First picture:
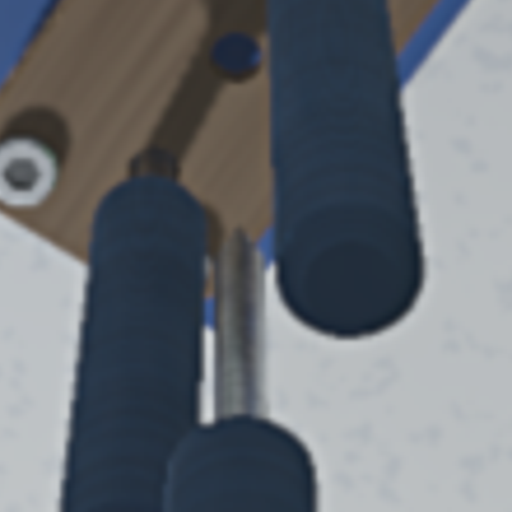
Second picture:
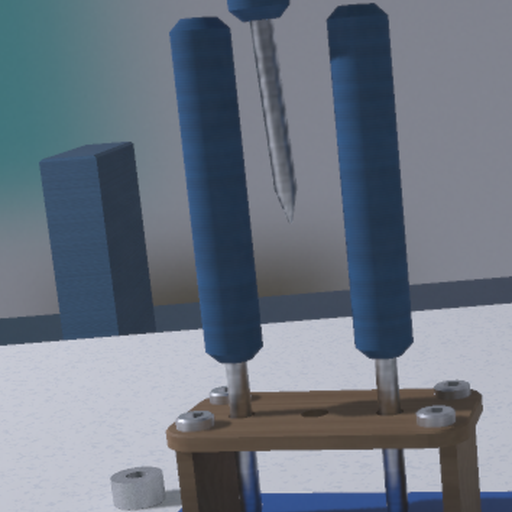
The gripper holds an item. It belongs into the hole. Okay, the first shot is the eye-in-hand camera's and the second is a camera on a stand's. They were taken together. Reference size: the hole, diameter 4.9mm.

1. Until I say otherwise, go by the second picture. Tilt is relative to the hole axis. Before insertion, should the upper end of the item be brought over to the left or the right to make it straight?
right

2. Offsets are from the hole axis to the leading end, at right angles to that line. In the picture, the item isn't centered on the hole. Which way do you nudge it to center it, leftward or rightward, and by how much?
Rightward, 1 mm

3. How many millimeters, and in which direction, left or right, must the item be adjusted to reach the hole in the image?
1 mm, right
